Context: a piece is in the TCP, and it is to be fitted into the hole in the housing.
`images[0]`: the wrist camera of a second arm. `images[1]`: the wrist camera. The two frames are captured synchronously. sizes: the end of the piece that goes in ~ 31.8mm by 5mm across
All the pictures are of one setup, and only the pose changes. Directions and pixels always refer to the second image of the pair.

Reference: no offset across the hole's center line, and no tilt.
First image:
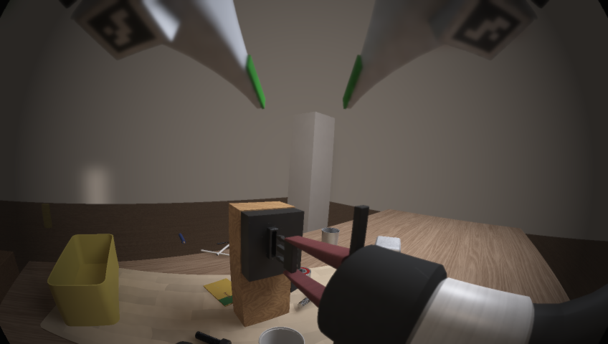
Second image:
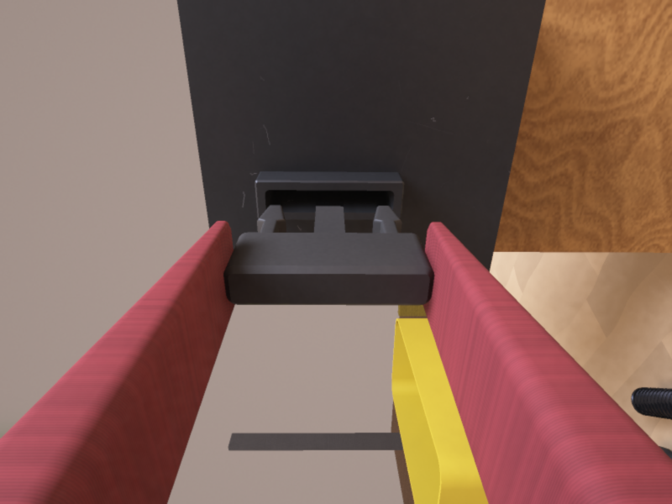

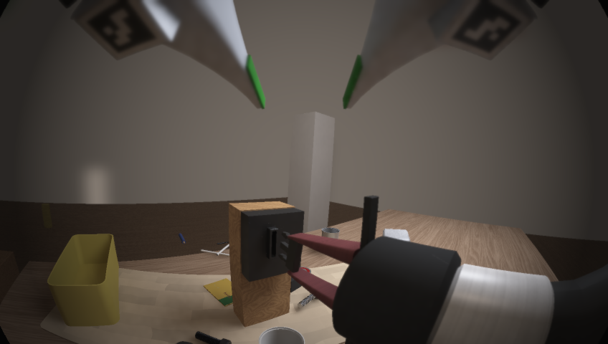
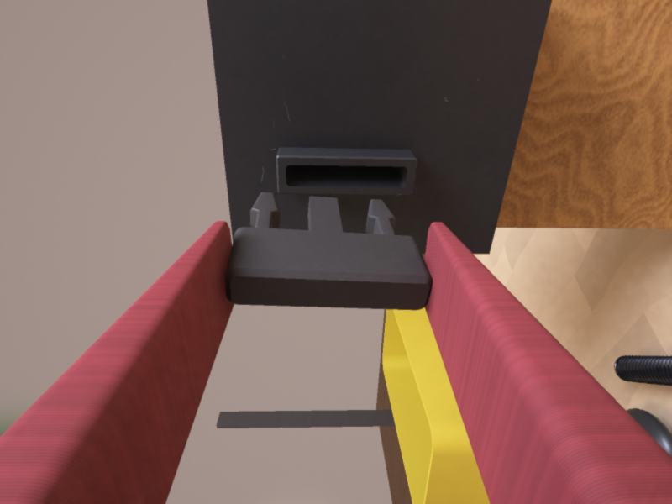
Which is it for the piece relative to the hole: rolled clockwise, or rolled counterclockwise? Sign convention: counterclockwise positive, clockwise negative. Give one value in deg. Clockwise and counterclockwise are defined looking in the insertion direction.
-4

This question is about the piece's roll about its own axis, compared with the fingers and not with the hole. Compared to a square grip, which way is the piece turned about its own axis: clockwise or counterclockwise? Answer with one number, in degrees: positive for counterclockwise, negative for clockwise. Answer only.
-6

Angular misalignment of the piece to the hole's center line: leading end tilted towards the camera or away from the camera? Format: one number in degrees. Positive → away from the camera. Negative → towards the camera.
-4
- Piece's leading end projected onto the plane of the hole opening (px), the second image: (321, 178)
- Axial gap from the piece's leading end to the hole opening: 18.0 mm

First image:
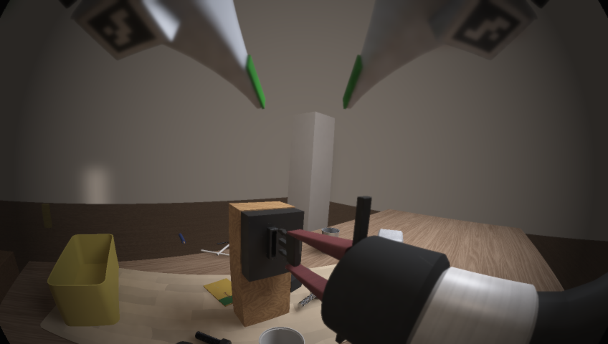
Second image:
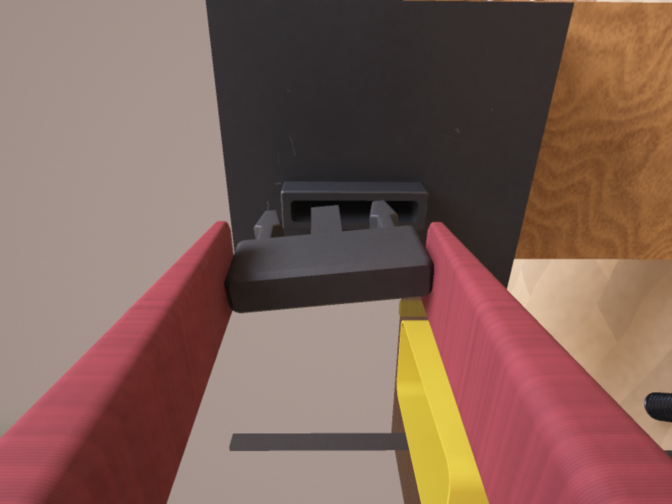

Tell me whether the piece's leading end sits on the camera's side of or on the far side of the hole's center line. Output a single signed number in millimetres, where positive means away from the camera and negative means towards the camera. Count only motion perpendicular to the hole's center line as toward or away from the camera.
-3.1

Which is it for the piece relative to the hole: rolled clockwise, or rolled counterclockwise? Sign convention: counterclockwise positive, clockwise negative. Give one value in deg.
5

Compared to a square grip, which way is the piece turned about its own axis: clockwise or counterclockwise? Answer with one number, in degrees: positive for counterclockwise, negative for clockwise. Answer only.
5

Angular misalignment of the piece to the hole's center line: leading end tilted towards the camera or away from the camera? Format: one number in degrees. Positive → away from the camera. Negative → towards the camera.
0
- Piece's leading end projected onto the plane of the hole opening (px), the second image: (326, 201)
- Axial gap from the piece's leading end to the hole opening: 8.9 mm

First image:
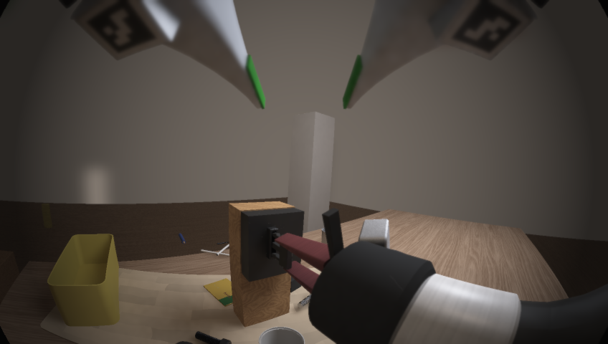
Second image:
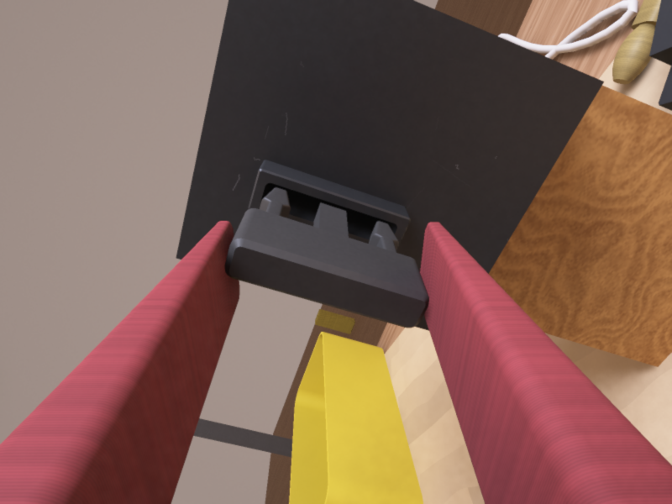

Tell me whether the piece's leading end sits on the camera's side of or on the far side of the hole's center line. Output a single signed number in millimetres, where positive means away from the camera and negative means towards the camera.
0.0

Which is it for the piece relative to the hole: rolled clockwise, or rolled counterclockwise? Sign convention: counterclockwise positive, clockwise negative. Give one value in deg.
0

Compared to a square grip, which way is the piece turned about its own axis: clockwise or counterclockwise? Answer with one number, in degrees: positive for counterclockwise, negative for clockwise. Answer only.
-19

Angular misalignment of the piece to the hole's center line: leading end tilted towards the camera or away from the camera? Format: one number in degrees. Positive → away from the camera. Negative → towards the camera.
0
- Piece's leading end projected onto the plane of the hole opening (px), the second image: (329, 215)
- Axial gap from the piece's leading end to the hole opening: 0.2 mm

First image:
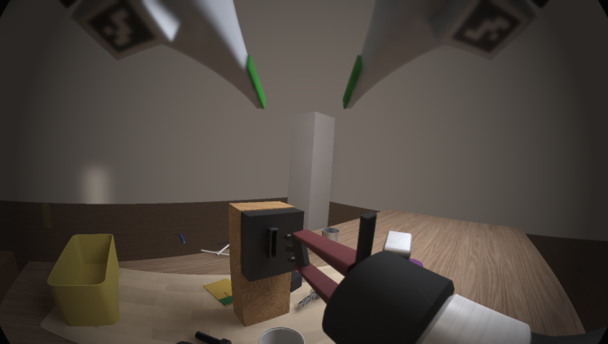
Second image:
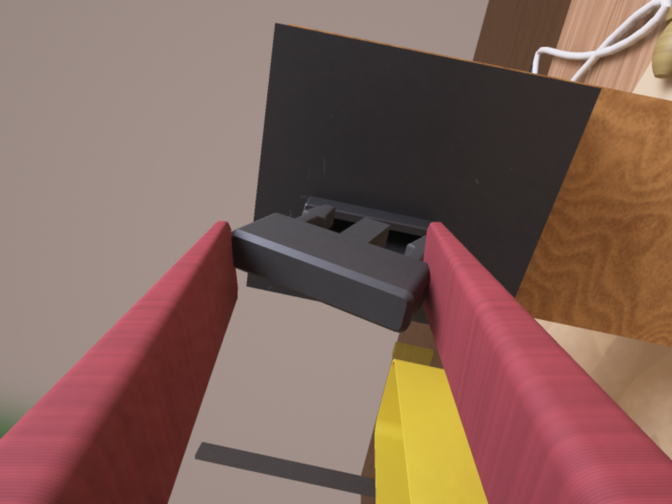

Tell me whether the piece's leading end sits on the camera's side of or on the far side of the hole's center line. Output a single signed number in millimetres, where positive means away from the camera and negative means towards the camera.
-7.6

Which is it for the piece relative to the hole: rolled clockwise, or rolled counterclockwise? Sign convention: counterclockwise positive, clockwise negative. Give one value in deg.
1

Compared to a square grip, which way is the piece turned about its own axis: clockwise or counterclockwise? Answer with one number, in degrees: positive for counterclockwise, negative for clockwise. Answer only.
-10

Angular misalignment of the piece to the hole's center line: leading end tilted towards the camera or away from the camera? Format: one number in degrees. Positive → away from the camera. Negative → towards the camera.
3
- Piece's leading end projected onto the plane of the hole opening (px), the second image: (376, 209)
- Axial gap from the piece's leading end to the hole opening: 16.0 mm
